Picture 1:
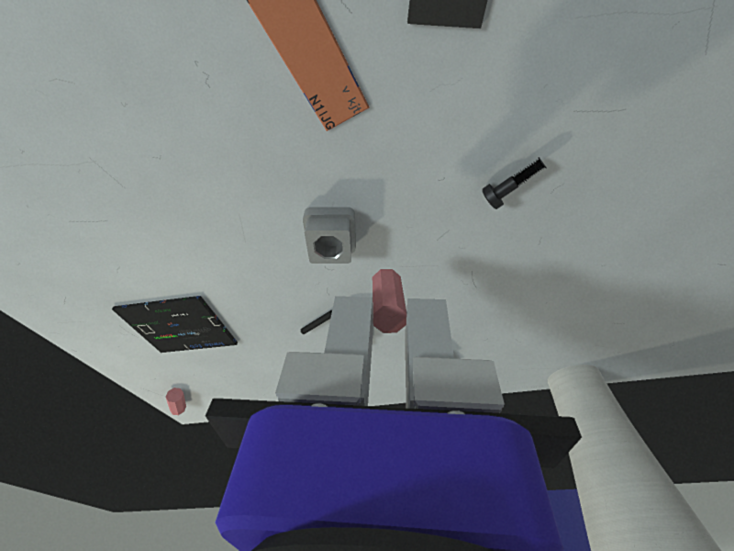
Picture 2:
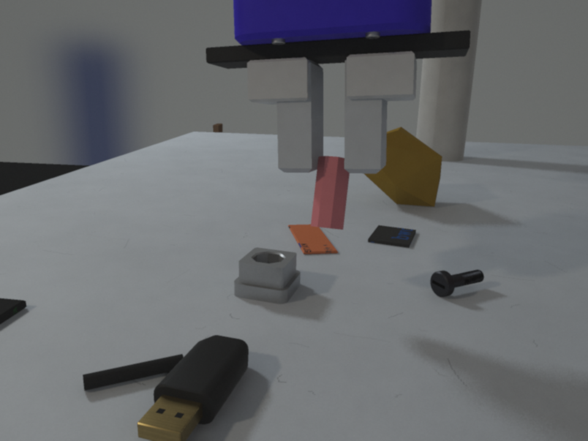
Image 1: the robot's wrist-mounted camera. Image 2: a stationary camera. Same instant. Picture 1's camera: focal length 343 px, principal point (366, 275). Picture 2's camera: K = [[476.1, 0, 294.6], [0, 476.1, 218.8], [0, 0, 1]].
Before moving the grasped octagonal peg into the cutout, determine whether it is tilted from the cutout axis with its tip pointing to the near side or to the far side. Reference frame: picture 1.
far side
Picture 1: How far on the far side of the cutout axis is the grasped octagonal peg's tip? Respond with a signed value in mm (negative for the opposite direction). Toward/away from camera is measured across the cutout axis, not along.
3.0
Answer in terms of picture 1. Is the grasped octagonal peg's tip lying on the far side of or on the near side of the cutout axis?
far side
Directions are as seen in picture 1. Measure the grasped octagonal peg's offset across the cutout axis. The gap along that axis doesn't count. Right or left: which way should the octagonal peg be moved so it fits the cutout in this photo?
left
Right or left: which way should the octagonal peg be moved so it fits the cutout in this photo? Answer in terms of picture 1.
left
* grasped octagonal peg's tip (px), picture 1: (386, 281)
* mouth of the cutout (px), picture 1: (328, 247)
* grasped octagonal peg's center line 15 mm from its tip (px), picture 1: (388, 300)
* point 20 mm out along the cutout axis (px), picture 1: (324, 278)
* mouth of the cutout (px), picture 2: (268, 257)
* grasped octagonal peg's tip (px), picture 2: (326, 227)
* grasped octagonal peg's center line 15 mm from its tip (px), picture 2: (331, 191)
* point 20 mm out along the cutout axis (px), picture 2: (269, 213)
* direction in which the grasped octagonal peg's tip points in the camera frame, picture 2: [-0.11, 0.99, 0.00]
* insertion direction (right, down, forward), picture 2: [-0.03, 0.96, 0.27]
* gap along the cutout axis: 17.9 mm
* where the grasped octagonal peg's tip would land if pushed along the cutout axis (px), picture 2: (324, 268)
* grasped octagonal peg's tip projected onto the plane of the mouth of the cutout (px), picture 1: (385, 254)
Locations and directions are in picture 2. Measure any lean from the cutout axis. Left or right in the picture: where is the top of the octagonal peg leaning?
Right
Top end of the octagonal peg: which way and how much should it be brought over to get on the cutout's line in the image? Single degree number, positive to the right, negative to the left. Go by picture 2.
-5°
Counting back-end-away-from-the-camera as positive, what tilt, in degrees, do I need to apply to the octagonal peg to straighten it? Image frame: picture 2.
-16 degrees
